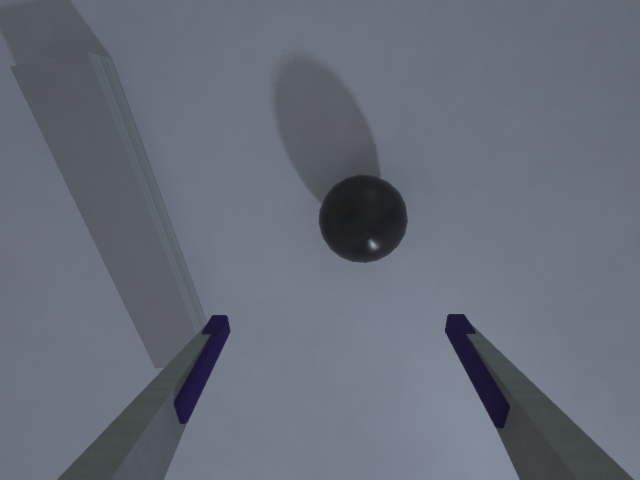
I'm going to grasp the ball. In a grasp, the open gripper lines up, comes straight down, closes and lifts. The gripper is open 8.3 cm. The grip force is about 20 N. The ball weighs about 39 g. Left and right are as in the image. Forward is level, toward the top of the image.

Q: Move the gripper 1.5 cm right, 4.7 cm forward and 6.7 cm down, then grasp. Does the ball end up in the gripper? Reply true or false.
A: false

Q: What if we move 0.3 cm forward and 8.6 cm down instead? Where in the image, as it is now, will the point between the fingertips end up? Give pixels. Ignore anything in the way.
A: (334, 233)

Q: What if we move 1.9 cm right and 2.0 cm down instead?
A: (378, 294)

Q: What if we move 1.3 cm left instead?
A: (301, 322)

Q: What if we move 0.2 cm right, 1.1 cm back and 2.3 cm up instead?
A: (342, 394)
